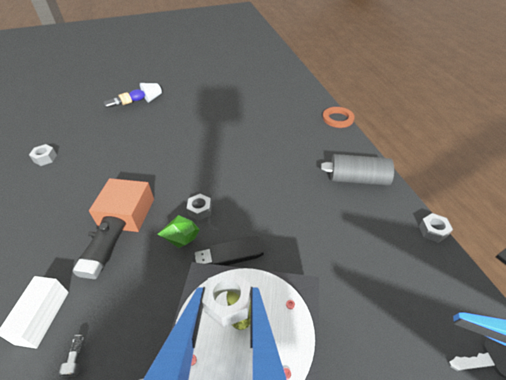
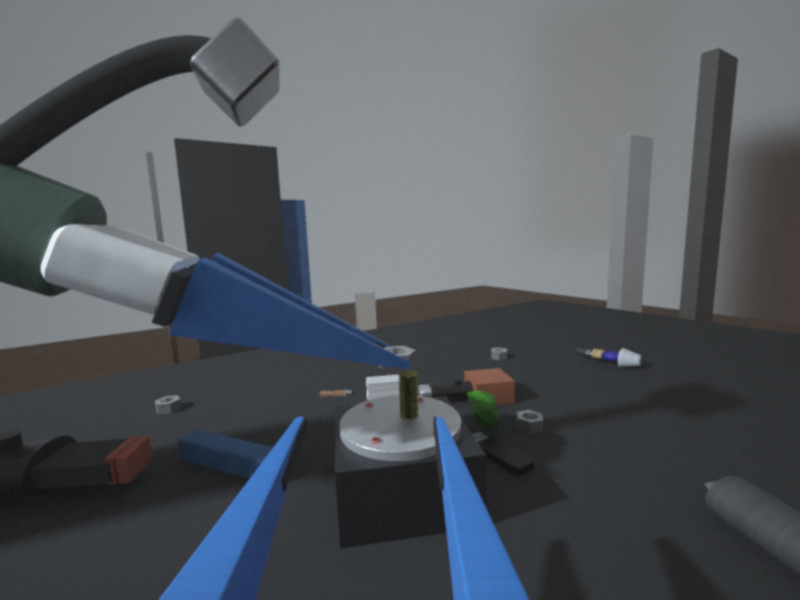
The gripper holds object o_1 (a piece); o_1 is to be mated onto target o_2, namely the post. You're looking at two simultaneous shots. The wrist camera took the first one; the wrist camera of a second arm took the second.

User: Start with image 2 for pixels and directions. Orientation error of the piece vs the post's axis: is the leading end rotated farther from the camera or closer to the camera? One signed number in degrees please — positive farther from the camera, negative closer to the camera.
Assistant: 0
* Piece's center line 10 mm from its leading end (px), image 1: (226, 292)
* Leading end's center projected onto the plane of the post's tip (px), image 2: (397, 371)
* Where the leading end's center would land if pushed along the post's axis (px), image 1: (228, 306)
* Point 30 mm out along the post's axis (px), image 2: (406, 324)
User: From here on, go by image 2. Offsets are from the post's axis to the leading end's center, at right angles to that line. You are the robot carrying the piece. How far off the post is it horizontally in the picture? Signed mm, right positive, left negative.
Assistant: -6.4 mm
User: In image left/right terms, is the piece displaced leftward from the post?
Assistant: Yes
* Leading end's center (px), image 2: (397, 366)
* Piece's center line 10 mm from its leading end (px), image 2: (397, 351)
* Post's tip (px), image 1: (238, 295)
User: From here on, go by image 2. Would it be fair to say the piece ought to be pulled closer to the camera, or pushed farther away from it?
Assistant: pulled
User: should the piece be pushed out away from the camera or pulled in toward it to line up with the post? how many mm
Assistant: pulled in toward the camera, 2.7 mm
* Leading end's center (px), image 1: (228, 303)
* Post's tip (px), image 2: (407, 372)
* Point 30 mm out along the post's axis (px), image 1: (234, 261)
